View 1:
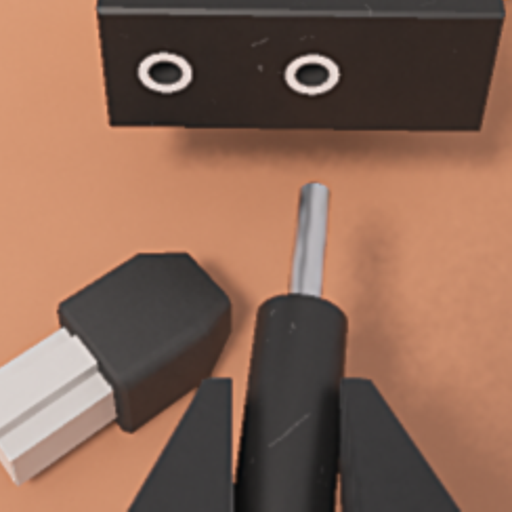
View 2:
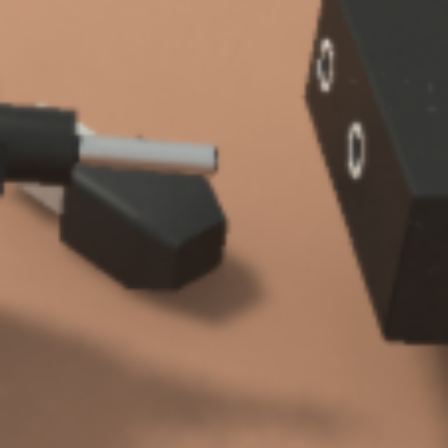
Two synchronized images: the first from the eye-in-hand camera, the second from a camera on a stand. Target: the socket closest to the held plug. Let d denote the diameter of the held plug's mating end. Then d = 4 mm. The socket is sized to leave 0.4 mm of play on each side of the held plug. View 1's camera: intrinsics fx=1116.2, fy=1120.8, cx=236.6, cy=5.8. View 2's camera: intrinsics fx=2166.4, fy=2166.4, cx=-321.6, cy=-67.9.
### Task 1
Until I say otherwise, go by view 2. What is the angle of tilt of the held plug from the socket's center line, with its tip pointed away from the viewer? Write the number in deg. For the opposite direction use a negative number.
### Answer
-6
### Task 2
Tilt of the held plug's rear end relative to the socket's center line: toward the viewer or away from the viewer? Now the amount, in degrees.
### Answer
Away, 6 degrees
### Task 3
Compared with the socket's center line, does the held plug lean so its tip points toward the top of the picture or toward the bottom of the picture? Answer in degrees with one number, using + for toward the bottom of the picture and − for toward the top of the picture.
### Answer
3
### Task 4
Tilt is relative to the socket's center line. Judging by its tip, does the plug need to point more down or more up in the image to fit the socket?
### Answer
up
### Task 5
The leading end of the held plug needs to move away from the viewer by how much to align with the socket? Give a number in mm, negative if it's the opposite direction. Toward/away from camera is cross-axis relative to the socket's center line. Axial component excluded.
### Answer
-2
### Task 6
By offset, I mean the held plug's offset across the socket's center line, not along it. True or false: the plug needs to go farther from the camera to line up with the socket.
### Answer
False
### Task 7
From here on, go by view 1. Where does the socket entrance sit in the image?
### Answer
(312, 74)
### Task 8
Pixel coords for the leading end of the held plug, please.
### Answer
(315, 189)
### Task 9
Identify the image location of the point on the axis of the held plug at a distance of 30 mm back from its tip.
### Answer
(291, 422)
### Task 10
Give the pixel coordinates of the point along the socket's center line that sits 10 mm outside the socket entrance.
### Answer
(314, 131)
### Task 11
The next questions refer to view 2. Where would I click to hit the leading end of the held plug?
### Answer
(217, 161)
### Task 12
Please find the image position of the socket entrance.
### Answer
(356, 150)
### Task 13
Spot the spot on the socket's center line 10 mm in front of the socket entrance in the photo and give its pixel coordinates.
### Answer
(276, 147)
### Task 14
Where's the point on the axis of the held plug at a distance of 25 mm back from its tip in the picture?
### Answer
(20, 144)
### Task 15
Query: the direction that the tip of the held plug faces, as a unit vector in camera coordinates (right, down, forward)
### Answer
[0.98, 0.07, -0.16]
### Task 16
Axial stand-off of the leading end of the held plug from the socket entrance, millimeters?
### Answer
17 mm
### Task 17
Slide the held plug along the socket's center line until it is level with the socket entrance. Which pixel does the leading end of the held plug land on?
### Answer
(352, 166)
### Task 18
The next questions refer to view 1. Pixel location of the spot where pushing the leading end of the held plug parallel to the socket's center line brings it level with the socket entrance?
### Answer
(310, 88)
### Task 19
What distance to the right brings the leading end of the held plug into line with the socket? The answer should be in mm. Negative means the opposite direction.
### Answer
0
